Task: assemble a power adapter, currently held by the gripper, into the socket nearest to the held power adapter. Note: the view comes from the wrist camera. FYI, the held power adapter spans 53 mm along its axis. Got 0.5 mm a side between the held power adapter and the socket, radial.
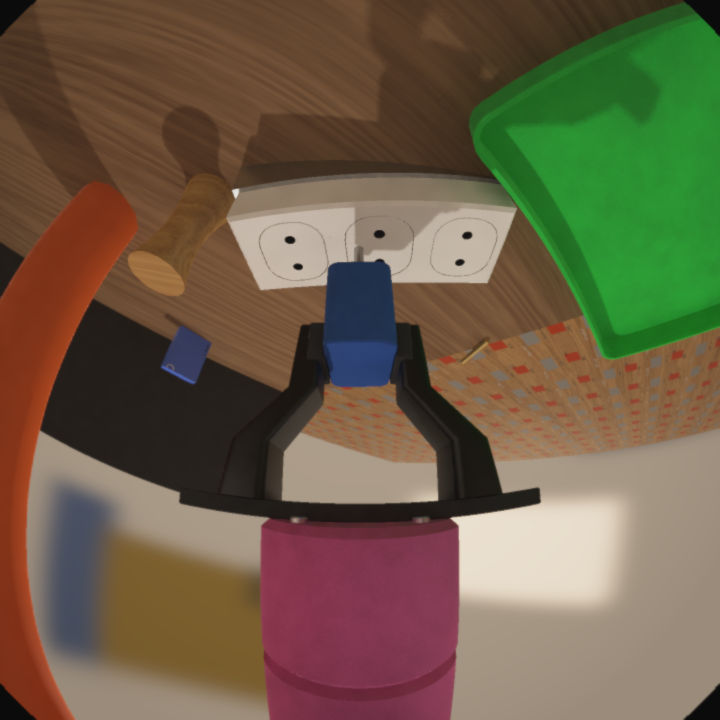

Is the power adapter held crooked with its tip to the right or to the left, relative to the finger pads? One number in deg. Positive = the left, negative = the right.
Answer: 1
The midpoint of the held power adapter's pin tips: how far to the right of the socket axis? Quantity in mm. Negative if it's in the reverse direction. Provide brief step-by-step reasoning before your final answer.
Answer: Tip at (358, 263), socket at (379, 248)
Gap along the axis ≈ 9.9 mm
Pushed straight in, it lands at (358, 249)
Its miss has a component of 20.7 px to the left
Scale that way ≈ 2.05 px/mm
Offset = 20.7 / 2.05 = 10.1 mm
Final answer: -10.1
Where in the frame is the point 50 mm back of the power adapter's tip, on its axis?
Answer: (360, 359)
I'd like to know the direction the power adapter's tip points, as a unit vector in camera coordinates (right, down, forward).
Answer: [-0.01, -0.90, 0.43]
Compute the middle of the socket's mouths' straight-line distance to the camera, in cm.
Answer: 15.1 cm
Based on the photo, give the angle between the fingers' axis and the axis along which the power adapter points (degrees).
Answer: 2 degrees
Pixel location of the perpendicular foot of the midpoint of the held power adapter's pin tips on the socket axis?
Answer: (380, 263)
